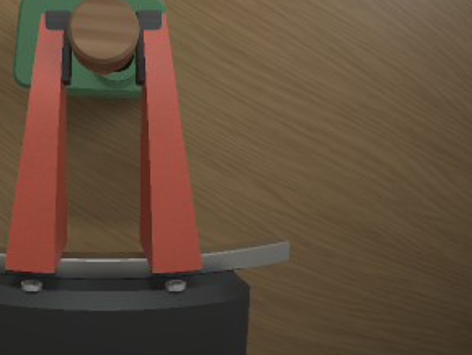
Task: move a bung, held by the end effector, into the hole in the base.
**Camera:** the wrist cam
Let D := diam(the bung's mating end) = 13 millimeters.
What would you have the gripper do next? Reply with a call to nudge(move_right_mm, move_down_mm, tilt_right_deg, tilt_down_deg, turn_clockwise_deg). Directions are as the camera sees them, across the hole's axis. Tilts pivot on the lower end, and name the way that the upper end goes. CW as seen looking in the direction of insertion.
nudge(3.3, -6.5, -5, 5, 0)
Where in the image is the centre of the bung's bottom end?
(103, 61)
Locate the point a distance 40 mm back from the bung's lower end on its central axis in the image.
(103, 27)
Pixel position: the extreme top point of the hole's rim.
(117, 39)
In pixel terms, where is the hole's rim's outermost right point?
(133, 55)
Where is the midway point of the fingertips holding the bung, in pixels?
(103, 14)
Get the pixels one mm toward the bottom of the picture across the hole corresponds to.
2.3
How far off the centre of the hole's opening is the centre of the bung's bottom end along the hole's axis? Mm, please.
Can't tell exactly when looking along the axis: roughly 18 to 36 mm. A side view would help.
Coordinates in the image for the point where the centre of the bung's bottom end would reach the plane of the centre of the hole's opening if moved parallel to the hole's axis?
(109, 71)
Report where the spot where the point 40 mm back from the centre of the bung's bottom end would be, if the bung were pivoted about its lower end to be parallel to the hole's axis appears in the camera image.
(90, 41)
